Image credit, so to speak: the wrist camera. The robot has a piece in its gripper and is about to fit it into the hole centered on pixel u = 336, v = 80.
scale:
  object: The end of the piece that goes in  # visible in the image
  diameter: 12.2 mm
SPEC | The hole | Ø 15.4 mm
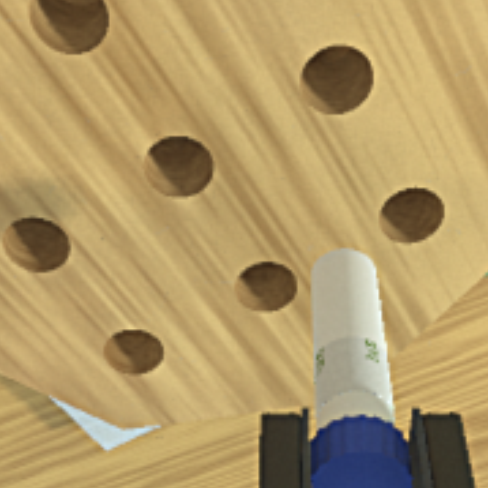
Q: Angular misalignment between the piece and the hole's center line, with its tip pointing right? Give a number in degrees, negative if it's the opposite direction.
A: 4
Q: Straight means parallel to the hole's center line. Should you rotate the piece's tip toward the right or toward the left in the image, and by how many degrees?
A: Toward the left, 4°
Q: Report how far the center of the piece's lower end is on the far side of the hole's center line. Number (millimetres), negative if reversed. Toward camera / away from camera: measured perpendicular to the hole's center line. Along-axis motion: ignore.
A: 14.1
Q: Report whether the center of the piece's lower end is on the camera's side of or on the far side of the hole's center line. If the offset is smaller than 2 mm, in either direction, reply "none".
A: Far side
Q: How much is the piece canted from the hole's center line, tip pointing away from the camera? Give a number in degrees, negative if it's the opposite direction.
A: 3
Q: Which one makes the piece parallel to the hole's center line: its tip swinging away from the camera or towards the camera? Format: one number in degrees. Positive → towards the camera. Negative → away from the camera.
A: 3
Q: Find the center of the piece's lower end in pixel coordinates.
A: [342, 273]
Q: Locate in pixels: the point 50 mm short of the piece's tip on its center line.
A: [359, 466]
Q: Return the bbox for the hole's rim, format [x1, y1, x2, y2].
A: [300, 45, 373, 114]
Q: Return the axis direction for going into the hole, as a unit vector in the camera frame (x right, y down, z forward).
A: [-0.07, -0.70, 0.71]
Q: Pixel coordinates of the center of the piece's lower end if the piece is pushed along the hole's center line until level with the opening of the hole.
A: [318, 147]
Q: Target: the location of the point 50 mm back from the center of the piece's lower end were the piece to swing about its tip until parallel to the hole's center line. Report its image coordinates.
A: [382, 474]
